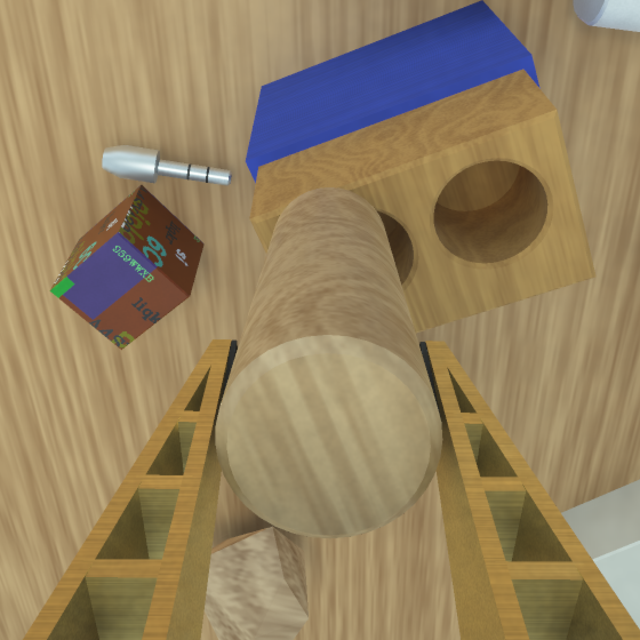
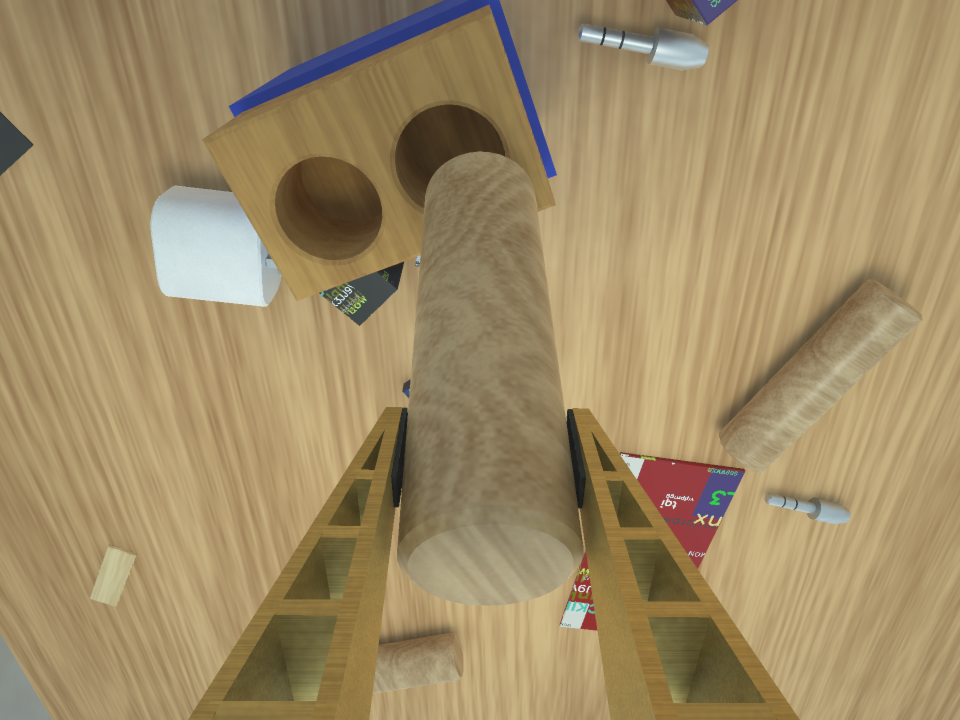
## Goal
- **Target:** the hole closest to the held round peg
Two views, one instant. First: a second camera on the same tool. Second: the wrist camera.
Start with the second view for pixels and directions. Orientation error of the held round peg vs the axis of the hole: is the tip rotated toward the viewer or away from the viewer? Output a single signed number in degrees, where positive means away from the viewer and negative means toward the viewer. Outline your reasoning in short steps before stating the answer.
If it were straight, the held round peg would be seen about 18° from end-on
It's seen about 32° from end-on
Its back end leans 32 - 18 = 14° away from the viewer, so its tip points toward the viewer
So: -14
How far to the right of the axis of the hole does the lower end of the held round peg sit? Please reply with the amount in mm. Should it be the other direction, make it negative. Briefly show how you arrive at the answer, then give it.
Tip at (480, 199), hole at (450, 163)
Gap along the axis ≈ 4.9 mm
Pushed straight in, it lands at (480, 193)
Its miss has a component of 31.8 px to the right
Scale that way ≈ 3.68 px/mm
Offset = 31.8 / 3.68 = 8.6 mm
So: 8.6
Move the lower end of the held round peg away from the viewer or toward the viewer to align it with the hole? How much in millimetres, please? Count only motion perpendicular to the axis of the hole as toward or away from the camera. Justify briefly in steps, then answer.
The second view: tip at (480, 199), hole at (450, 163)
The first view: tip at (329, 242), hole at (359, 260)
Let g be the gap along the axis, d the offset away from the second view's camera, and s the offset to the right in the second view
s ≈ 8.7 mm
In the second view it looks 7.8 mm out along the axis: 0.26 g + 0.96 d - 0.08 s = 7.8
In the first view it looks -5.4 mm out along the axis: 0.49 g - 0.86 d - 0.15 s = -5.4
Solving: g = 4.9 mm, d = 7.5 mm
So: toward, 7.5 mm
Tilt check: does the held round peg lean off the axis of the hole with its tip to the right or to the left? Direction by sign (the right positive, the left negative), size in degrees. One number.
-2
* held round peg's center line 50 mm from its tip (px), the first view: (329, 303)
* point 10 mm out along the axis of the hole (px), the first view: (360, 279)
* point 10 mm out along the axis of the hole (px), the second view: (448, 174)
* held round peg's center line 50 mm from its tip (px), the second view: (483, 323)
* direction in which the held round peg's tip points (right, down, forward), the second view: [-0.01, -0.71, 0.71]
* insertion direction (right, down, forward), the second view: [0.00, -0.52, 0.86]
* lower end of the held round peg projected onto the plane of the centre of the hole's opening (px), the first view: (329, 233)
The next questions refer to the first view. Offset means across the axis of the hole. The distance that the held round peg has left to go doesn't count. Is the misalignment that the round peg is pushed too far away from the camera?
No
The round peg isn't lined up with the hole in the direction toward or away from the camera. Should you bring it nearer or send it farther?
Farther
